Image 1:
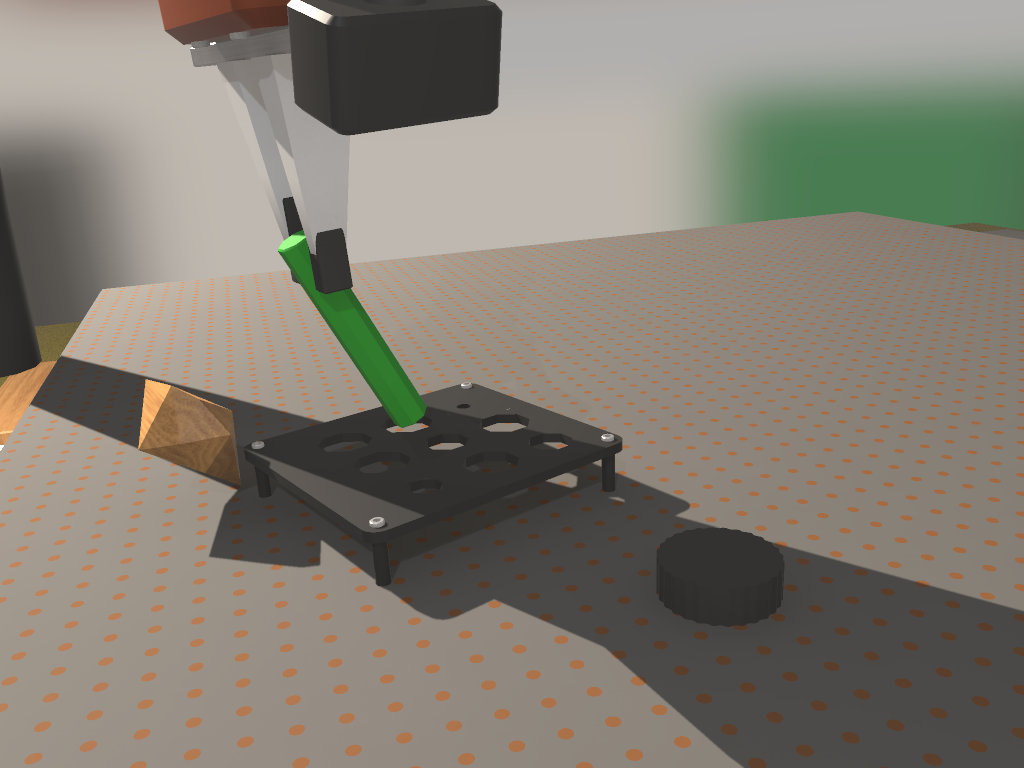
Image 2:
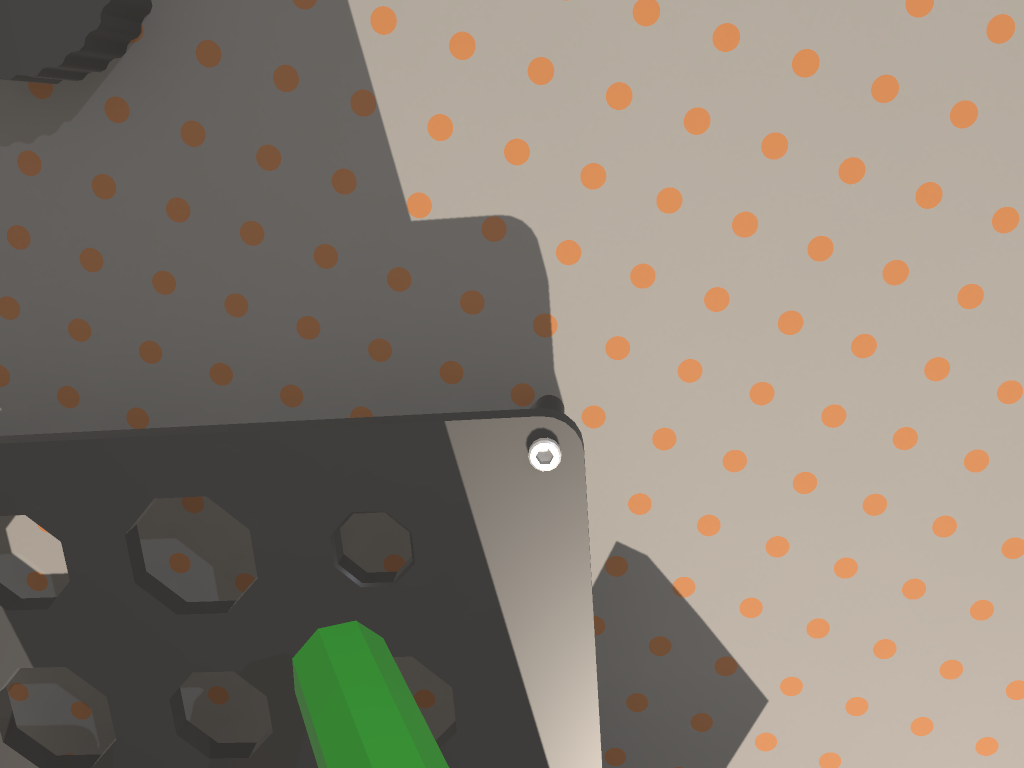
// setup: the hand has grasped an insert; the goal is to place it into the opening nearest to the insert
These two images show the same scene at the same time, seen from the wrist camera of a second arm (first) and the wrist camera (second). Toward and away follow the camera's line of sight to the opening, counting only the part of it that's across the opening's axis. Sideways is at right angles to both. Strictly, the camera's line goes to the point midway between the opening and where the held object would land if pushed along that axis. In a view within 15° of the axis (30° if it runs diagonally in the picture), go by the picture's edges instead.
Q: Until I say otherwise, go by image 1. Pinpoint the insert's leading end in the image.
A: [411, 416]
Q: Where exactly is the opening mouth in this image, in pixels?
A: [424, 485]
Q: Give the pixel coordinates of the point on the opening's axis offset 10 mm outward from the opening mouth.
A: [422, 457]
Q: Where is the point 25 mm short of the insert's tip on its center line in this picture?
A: [373, 358]
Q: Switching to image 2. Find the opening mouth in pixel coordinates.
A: [372, 549]
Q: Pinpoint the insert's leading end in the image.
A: [338, 662]
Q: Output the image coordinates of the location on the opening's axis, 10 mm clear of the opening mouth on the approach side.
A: [356, 582]
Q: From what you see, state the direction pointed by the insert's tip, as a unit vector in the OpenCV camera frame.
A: [-0.40, -0.26, 0.88]
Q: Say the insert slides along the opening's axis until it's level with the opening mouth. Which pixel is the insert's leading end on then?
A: [380, 569]
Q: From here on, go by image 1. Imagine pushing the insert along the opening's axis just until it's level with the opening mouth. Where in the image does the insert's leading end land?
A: [417, 483]
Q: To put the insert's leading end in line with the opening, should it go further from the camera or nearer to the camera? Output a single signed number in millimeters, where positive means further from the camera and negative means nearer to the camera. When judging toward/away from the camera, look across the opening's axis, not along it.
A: -2
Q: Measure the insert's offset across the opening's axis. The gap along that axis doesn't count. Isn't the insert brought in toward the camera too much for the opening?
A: No
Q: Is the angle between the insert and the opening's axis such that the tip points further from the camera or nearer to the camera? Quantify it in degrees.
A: Further, 12°
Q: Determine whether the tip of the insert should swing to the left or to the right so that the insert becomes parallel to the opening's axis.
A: Left
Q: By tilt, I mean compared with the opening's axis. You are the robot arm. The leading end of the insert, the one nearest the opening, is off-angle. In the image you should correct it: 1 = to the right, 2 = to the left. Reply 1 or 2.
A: 2
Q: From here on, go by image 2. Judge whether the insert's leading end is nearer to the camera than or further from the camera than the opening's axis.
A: Further
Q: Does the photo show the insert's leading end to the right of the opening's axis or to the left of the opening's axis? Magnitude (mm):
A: Right, 2 mm
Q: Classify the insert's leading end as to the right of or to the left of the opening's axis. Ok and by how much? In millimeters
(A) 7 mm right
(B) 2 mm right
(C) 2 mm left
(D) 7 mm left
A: B
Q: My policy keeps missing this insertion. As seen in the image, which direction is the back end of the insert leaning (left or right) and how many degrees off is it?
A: Right, 25 degrees
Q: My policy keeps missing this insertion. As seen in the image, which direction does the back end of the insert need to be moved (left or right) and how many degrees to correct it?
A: Left, 25 degrees
